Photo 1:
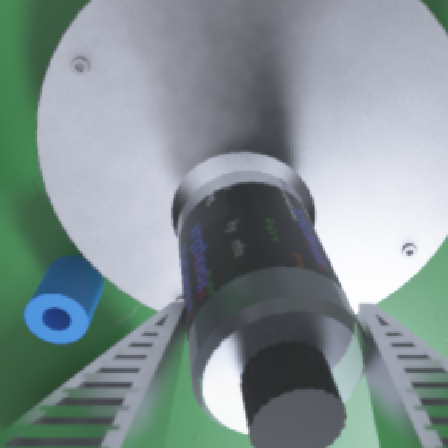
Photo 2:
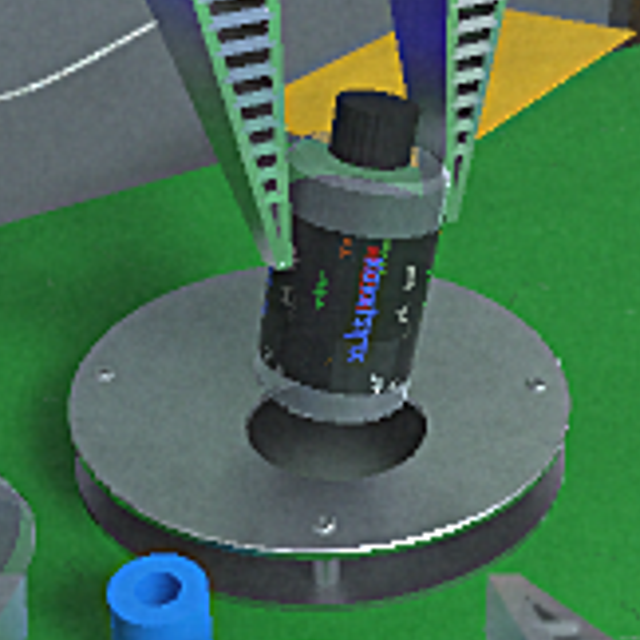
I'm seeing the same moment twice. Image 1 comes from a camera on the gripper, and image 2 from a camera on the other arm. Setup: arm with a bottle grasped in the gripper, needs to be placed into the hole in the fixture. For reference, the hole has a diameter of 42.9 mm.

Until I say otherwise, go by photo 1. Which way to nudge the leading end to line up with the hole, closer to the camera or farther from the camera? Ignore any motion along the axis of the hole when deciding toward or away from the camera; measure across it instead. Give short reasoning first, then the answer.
Photo 1: leading end at (241, 225), hole at (243, 217)
Photo 2: leading end at (329, 387), hole at (335, 423)
Let g be the gap along the axis, d the offset away from photo 1's camera, and s the offset to the right in photo 1
s ≈ -0.4 mm
In photo 1 it looks 2.1 mm out along the axis: 0.52 g + 0.86 d = 2.1
In photo 2 it looks 8.3 mm out along the axis: 0.81 g - 0.54 d + 0.23 s = 8.3
Solving: g = 8.5 mm, d = -2.7 mm
Answer: Farther
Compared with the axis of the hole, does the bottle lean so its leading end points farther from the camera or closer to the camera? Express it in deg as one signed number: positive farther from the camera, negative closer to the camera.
1
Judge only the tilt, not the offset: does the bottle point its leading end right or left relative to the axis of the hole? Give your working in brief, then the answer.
Leading end at (241, 225)
50 mm back along its center line: (276, 350)
If it were straight, that would be at (230, 353)
The difference has a component of 45.7 px right
At about 4.82 px/mm, that's 45.7 / 4.82 = 9.5 mm
Its tail end leans asin(9.5 / 50) = 11° that way, so its leading end points left
Answer: Left
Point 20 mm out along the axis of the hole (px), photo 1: (240, 256)
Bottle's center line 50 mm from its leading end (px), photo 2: (363, 188)
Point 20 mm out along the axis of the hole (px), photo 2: (334, 351)
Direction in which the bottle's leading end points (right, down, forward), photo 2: [-0.13, 0.90, 0.41]
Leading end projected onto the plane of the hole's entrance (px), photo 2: (329, 417)
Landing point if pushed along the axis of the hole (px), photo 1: (243, 209)
